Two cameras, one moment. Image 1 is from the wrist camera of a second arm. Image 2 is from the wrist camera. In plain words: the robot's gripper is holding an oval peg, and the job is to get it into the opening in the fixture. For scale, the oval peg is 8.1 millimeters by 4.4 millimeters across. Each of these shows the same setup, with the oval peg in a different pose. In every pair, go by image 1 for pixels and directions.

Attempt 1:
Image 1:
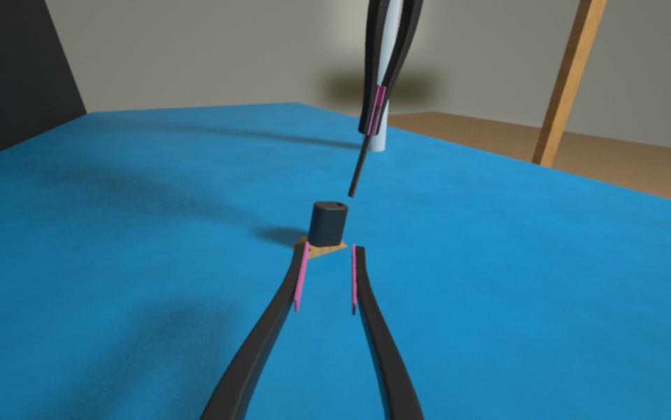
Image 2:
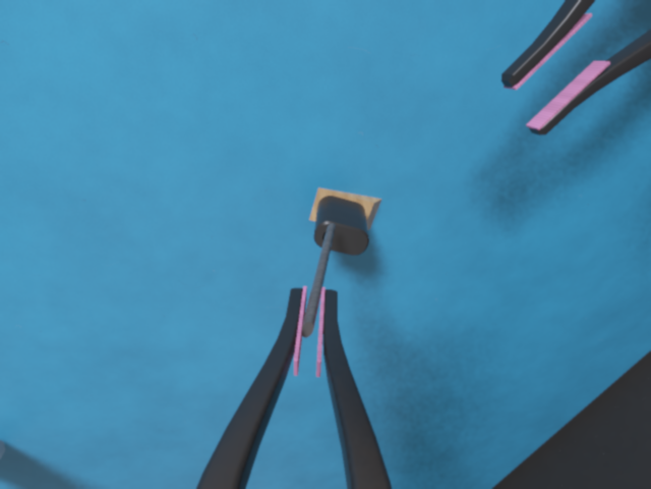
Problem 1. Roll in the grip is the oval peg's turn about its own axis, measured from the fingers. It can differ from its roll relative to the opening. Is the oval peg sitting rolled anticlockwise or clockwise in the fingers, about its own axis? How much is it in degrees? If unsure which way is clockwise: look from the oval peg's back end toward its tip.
clockwise, 16°
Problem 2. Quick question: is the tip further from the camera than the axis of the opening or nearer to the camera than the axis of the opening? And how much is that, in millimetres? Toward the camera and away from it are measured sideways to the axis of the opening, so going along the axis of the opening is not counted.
nearer, 10 mm
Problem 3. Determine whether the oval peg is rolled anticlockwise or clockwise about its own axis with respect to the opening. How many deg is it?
clockwise, 3°
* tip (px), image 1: [350, 196]
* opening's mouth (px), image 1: [339, 204]

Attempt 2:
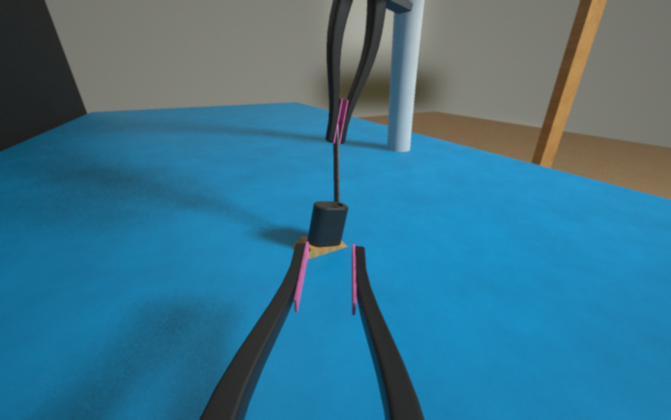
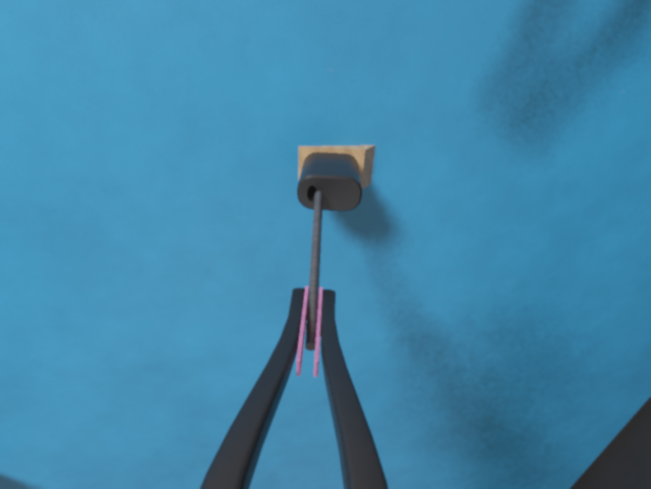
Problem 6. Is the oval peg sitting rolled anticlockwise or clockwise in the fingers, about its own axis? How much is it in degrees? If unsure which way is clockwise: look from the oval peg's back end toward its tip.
0°
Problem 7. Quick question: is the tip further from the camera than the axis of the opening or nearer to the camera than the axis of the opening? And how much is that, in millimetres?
nearer, 2 mm
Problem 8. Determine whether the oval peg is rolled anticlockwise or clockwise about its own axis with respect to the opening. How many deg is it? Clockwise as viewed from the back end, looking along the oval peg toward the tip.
0°
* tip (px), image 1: [336, 202]
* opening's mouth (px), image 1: [339, 204]

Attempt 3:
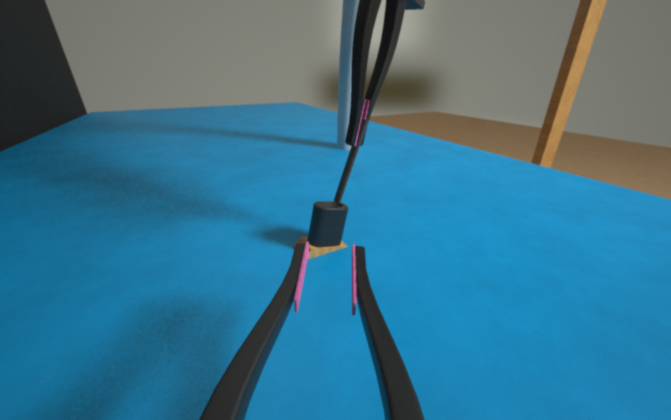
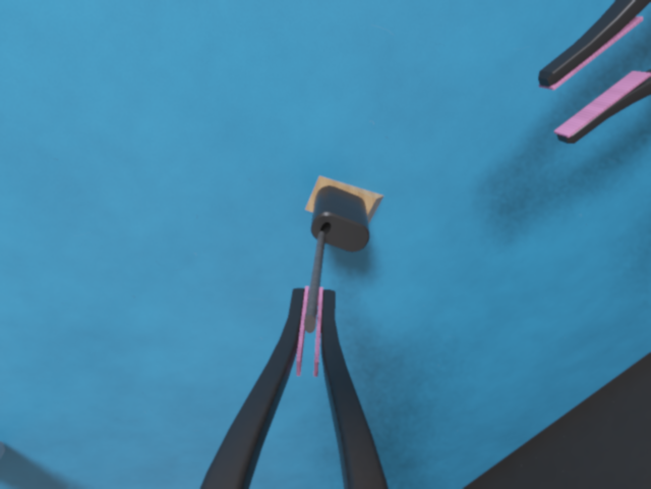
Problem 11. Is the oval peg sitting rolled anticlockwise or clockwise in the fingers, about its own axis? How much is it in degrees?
0°
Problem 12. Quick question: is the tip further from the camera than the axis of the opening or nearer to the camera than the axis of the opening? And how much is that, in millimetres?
further, 5 mm
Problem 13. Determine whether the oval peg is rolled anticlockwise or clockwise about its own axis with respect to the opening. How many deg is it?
anticlockwise, 20°
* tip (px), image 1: [336, 201]
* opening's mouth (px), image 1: [339, 204]

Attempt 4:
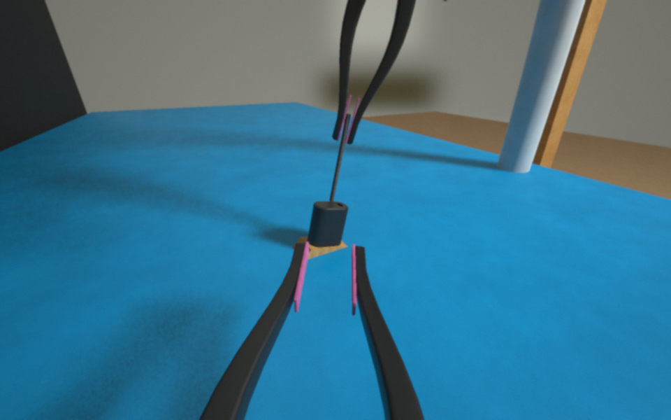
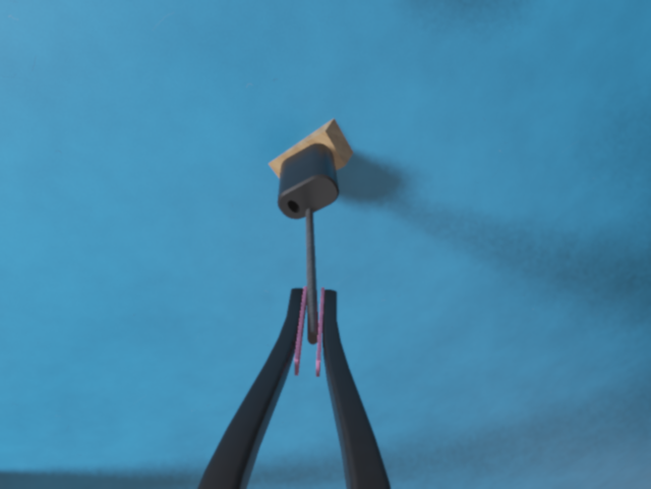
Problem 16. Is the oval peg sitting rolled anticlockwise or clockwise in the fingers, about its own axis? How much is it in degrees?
0°
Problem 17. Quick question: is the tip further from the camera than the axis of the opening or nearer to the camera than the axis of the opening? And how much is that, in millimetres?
further, 4 mm
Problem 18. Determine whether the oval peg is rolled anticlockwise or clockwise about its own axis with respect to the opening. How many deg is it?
clockwise, 32°
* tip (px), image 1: [331, 200]
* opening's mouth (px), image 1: [339, 204]

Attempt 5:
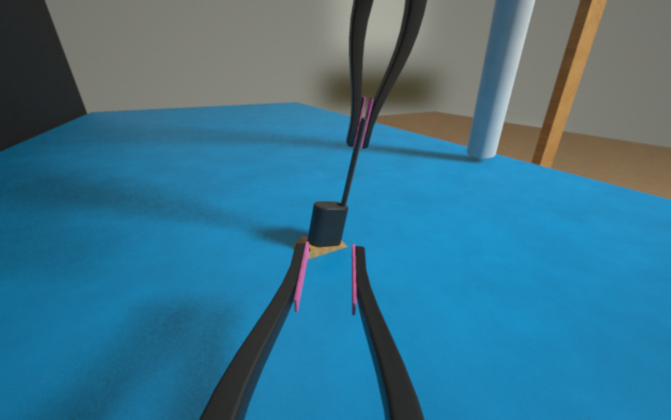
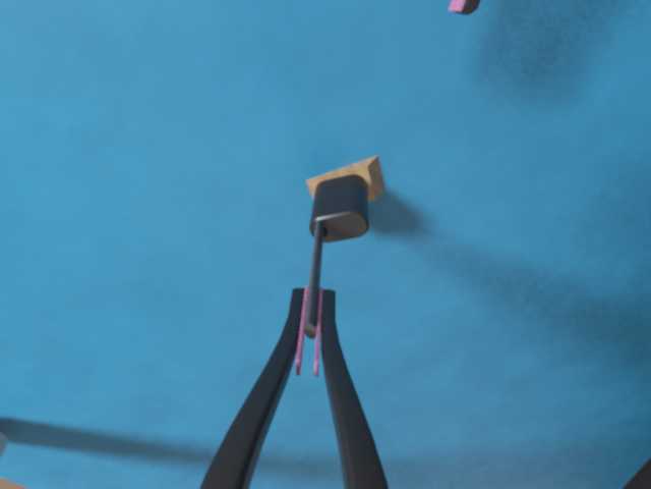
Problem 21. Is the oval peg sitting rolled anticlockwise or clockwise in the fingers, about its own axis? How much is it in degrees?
anticlockwise, 13°
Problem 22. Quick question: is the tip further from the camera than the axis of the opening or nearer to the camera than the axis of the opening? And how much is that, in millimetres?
nearer, 5 mm
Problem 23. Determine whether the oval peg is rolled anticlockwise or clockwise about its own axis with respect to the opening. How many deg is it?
clockwise, 6°
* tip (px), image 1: [343, 204]
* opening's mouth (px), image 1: [339, 204]

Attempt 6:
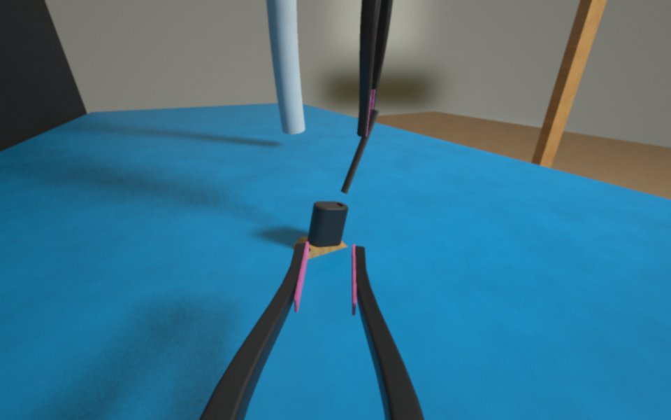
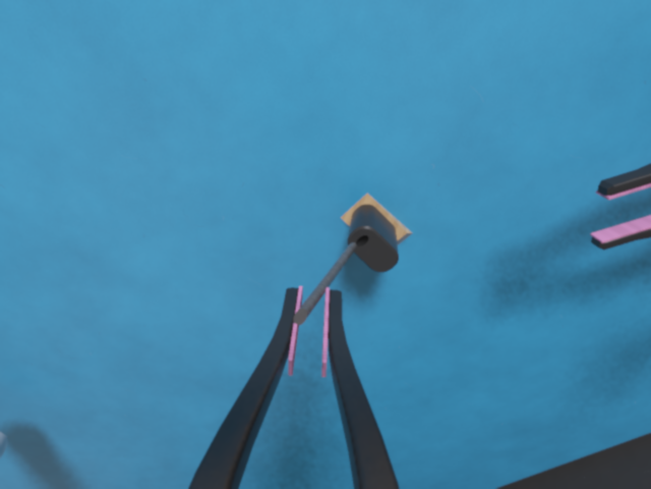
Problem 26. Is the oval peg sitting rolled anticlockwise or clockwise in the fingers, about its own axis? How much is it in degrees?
clockwise, 26°
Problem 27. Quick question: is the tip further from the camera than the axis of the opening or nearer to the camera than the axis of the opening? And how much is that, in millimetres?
further, 5 mm
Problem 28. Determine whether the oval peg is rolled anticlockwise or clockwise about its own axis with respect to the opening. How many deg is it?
anticlockwise, 16°
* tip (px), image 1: [343, 192]
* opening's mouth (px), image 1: [339, 204]
